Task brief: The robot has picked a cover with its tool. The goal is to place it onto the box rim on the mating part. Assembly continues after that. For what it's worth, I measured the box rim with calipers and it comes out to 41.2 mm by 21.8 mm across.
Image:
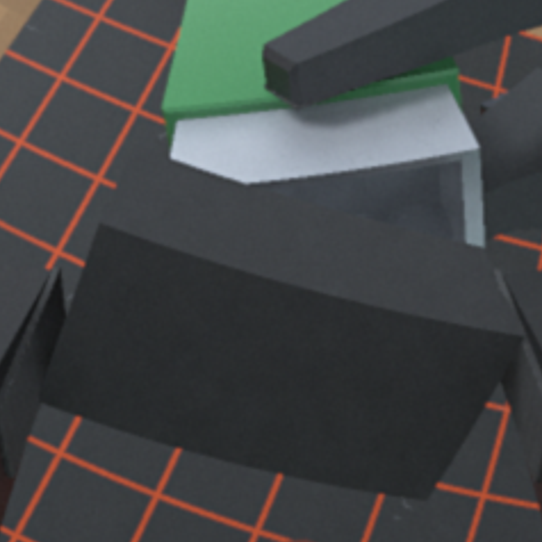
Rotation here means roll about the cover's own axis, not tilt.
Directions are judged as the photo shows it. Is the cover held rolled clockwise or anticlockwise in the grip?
Clockwise

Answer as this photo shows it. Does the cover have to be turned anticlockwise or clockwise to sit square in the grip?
Anticlockwise

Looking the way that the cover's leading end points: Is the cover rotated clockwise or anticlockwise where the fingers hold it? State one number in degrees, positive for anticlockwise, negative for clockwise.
-19

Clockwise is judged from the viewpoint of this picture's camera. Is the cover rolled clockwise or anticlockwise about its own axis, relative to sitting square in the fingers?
Clockwise
